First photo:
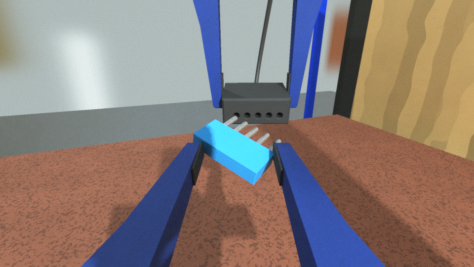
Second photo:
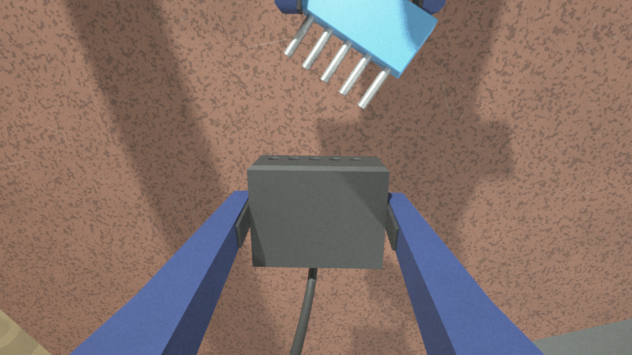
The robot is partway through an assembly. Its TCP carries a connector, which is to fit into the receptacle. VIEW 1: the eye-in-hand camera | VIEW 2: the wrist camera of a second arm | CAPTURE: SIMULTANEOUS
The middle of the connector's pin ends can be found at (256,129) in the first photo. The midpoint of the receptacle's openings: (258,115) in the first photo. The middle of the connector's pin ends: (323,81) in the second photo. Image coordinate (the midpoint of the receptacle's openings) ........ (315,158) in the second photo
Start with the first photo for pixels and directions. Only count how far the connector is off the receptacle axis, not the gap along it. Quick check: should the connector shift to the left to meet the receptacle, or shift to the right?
It should shift to the right.

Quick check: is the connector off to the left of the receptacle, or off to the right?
It's off to the left.

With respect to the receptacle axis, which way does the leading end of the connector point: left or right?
Right

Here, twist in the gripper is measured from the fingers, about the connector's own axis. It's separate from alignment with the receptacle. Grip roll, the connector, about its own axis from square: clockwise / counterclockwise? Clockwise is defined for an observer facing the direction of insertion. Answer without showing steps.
Clockwise

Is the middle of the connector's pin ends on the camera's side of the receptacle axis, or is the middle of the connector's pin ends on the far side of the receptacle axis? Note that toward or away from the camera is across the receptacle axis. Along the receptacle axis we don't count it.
Camera's side

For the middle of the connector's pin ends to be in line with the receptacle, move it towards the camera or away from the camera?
Away

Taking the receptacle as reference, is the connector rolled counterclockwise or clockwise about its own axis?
Clockwise

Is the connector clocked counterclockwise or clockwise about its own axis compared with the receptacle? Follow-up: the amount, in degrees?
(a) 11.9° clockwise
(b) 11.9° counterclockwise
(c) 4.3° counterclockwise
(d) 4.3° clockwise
a
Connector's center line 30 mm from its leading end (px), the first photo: (227,153)
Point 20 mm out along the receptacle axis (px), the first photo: (259,128)
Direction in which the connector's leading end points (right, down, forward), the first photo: [0.57, -0.45, 0.69]
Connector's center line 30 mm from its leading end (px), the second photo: (375,3)
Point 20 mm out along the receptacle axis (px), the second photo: (315,106)
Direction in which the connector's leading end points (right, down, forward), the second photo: [-0.57, 0.80, 0.19]
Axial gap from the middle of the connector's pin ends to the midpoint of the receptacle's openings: 29 mm
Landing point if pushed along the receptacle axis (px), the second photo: (322,161)
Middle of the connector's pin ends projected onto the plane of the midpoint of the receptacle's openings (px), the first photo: (254,110)

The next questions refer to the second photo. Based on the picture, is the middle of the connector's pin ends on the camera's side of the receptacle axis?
Yes

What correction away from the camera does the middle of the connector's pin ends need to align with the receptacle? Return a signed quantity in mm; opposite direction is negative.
4
